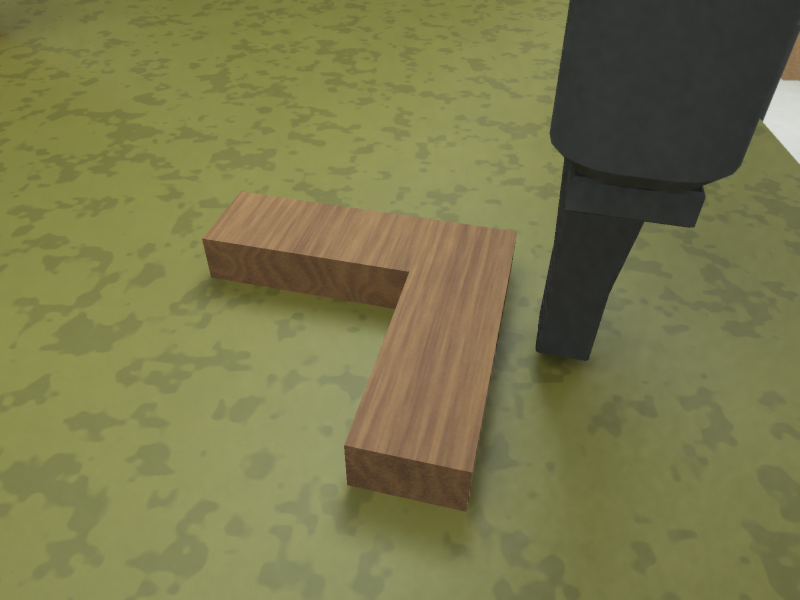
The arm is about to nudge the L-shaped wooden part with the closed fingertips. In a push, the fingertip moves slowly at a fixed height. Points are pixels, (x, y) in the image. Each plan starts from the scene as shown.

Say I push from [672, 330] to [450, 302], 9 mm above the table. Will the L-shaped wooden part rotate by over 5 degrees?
No.

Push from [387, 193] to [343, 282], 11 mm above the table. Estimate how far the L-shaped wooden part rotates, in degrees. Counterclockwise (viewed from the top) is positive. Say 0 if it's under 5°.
13

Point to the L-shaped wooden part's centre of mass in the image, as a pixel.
[387, 297]

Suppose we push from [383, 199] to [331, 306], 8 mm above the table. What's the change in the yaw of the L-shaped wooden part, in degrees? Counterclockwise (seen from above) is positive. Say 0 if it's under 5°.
19

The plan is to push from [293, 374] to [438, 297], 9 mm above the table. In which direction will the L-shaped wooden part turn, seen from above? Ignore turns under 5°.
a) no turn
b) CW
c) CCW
c
